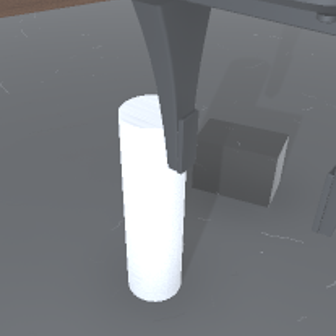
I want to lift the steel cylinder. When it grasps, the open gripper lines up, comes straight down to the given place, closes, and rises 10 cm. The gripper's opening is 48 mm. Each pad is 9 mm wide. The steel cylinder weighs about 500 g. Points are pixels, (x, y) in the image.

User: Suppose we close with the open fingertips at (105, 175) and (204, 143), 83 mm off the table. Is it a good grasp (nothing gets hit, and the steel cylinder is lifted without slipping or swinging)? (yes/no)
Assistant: yes
